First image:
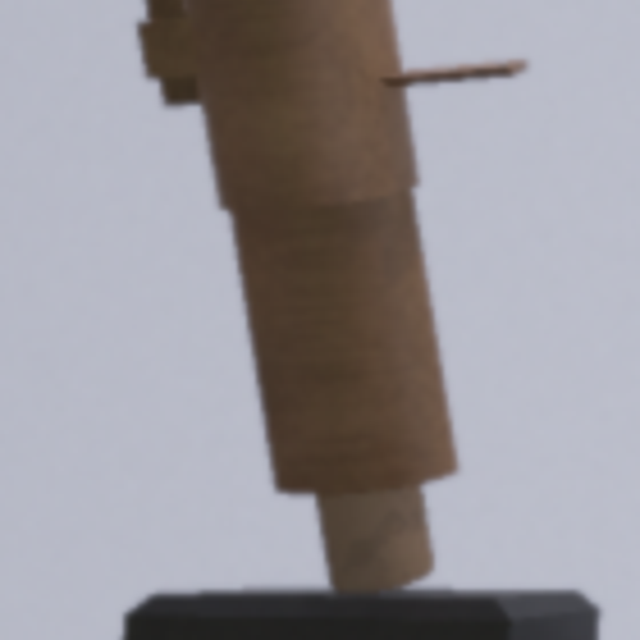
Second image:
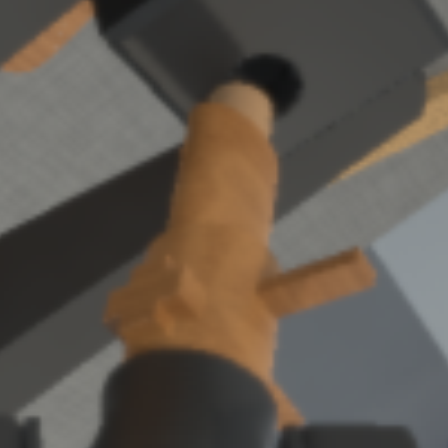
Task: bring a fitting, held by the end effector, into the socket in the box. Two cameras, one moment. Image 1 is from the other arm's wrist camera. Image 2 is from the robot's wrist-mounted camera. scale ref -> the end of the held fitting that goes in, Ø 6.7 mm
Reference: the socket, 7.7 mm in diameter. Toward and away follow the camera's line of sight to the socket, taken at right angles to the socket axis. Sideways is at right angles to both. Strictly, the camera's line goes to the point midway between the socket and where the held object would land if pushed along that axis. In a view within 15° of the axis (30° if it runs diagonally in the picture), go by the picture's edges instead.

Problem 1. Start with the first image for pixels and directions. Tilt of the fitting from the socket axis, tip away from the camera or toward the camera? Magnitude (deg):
14° away
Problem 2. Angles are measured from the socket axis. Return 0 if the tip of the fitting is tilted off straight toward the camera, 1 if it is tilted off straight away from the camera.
1
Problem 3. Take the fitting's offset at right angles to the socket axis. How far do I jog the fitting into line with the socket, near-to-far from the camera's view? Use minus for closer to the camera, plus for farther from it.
+2.9 mm
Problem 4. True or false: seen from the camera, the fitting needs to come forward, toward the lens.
False
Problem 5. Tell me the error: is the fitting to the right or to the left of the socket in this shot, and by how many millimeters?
To the left, 1.1 millimeters
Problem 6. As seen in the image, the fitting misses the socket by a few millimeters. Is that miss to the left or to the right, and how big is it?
To the left, 1.1 mm
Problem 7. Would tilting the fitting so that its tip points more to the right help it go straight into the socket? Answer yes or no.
no
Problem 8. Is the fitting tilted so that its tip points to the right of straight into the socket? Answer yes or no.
yes
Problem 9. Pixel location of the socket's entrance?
(400, 593)
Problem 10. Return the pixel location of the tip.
(383, 577)
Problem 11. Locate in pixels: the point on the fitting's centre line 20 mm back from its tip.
(332, 270)
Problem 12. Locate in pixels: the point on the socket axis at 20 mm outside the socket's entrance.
(405, 288)
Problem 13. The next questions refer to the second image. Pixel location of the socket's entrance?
(263, 88)
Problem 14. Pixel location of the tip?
(239, 109)
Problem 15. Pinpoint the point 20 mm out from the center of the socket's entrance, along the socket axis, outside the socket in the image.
(310, 202)
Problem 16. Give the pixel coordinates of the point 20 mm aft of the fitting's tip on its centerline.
(218, 239)
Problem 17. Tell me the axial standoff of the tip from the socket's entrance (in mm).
1.1
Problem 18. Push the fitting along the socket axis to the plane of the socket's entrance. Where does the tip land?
(237, 103)
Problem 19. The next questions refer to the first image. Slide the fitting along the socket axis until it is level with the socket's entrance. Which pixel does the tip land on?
(382, 594)
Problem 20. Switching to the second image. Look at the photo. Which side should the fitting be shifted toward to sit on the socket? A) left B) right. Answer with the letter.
B
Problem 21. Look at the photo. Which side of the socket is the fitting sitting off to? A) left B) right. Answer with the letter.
A
